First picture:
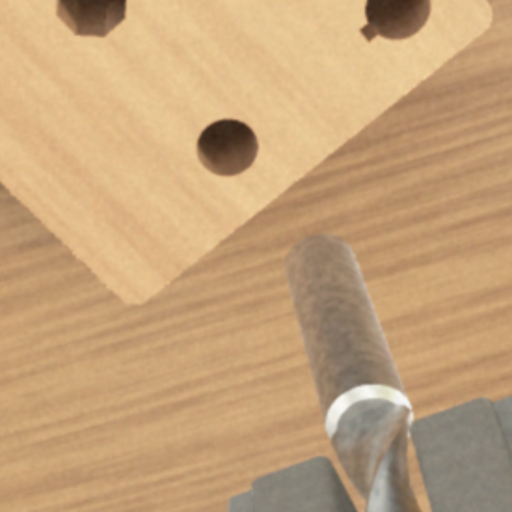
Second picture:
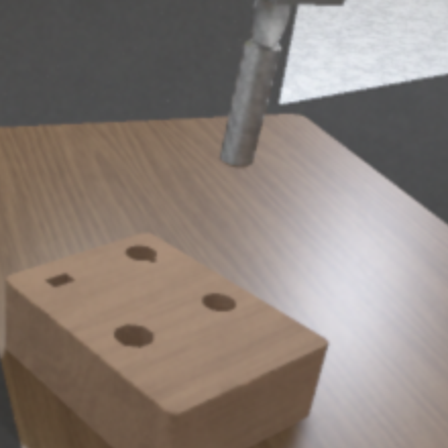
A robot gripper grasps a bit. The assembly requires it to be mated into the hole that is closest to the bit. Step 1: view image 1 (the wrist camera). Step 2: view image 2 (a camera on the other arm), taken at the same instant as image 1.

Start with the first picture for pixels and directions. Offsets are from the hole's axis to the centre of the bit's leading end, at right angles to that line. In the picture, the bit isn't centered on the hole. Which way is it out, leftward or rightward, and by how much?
Rightward, 9.2 mm
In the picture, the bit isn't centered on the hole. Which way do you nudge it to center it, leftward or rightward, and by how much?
Leftward, 9.2 mm
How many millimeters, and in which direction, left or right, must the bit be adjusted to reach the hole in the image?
9.2 mm, left
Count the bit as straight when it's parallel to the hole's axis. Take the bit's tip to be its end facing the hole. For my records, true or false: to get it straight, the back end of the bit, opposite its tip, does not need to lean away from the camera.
True
